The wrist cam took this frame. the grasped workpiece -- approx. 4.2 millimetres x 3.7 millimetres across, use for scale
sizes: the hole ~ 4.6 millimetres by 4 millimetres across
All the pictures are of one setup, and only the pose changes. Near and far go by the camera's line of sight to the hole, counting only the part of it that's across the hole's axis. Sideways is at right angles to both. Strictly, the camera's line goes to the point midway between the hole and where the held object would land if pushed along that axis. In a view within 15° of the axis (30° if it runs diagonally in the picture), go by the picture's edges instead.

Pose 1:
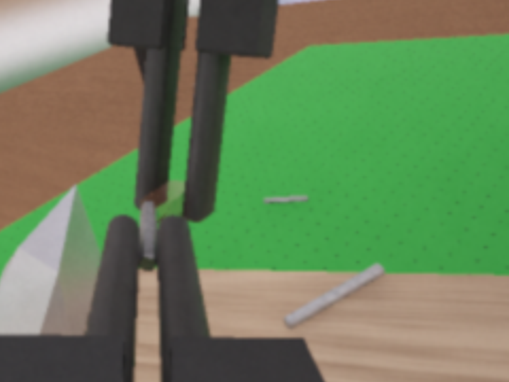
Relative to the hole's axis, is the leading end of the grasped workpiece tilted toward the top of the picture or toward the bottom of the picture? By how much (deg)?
17 degrees up
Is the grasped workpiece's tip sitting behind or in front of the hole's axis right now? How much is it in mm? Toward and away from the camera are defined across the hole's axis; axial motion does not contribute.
2.3 mm in front
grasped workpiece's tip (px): [148, 207]

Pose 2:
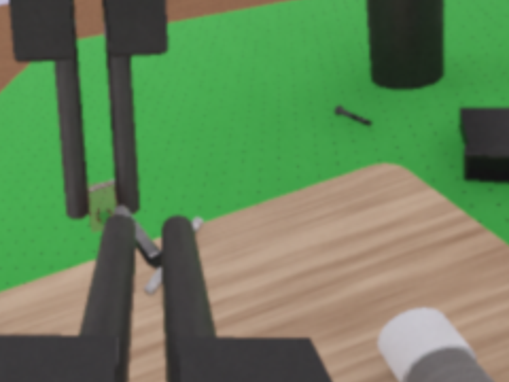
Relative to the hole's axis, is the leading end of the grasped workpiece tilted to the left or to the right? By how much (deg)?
10 degrees left
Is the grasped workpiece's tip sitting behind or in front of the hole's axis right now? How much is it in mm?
4.6 mm in front
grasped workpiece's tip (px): [120, 211]

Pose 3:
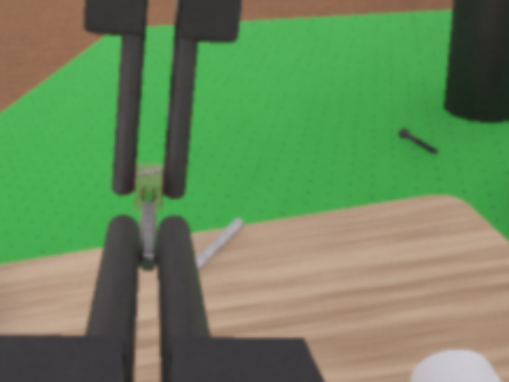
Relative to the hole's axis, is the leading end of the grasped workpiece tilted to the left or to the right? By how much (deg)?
0 degrees
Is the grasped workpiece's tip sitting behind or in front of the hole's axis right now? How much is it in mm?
0.2 mm in front
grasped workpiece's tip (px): [148, 207]

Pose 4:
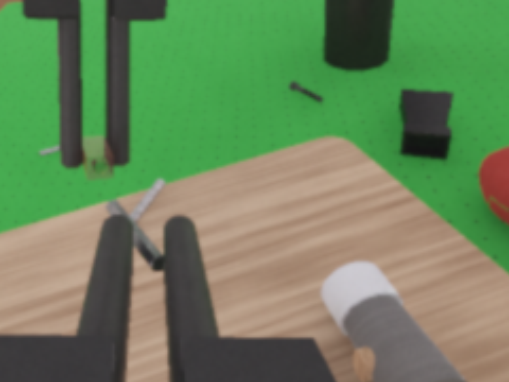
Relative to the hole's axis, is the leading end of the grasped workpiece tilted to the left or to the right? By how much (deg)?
9 degrees left
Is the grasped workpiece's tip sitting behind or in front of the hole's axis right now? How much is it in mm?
1.9 mm behind
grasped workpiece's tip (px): [112, 205]

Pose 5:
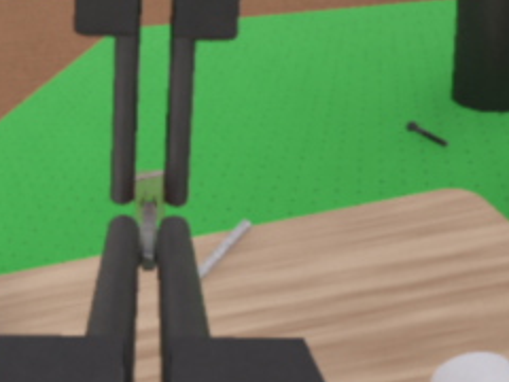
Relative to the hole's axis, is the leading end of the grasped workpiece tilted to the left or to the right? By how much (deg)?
0 degrees
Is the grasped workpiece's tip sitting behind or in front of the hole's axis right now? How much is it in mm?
0.0 mm
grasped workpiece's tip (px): [148, 207]

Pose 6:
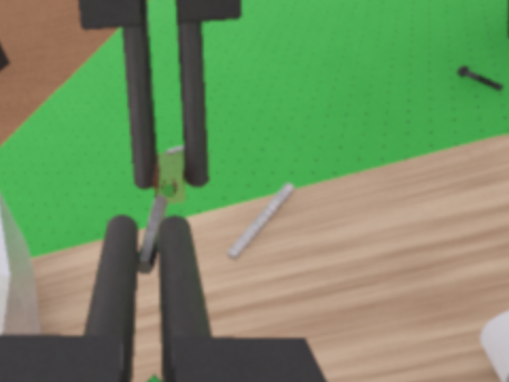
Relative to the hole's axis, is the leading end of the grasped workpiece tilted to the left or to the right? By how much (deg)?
2 degrees right
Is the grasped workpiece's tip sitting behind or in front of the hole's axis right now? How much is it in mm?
0.5 mm behind
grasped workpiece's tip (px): [160, 201]

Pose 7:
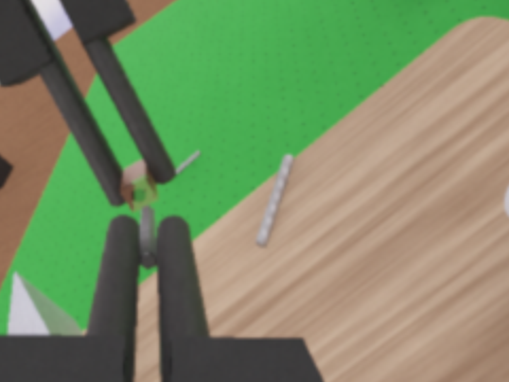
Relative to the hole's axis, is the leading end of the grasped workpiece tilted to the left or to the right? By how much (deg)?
1 degree left
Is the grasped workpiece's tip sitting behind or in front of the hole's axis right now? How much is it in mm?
1.1 mm behind
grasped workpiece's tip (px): [147, 211]
